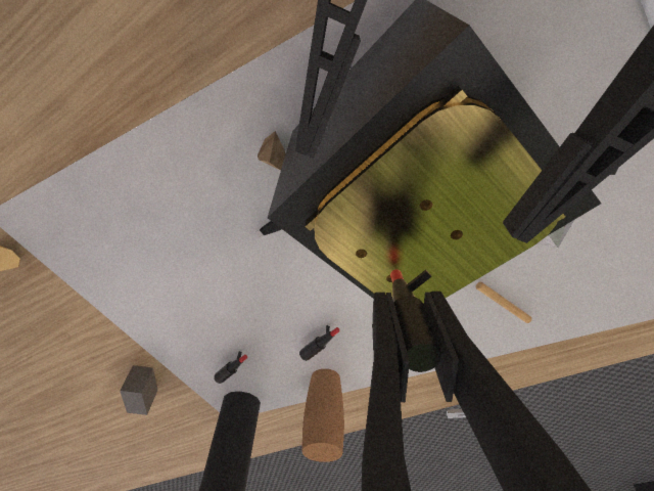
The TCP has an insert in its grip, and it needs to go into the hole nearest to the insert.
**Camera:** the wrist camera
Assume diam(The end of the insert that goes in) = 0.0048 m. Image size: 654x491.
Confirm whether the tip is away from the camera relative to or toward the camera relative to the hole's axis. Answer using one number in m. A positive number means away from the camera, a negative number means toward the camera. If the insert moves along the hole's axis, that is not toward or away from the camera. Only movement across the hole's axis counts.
-0.005

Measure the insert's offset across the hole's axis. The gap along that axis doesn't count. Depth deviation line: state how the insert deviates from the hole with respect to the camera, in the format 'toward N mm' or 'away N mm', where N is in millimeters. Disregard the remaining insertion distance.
toward 5 mm

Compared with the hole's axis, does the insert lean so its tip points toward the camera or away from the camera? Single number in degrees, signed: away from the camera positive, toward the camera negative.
9

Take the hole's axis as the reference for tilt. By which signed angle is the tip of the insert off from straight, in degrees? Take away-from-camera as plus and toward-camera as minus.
+9°

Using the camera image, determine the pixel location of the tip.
[395, 273]

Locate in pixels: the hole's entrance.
[391, 278]

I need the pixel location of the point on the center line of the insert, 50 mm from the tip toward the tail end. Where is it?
[421, 355]

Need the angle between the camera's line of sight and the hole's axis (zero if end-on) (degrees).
43°

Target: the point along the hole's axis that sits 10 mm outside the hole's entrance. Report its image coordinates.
[394, 293]

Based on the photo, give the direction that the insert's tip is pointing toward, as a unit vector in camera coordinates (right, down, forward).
[0.01, -0.45, 0.89]

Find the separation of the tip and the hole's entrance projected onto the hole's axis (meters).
0.003 m

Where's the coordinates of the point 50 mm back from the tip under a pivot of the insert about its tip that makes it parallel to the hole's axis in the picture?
[411, 373]

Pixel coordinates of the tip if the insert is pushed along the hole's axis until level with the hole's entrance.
[395, 269]
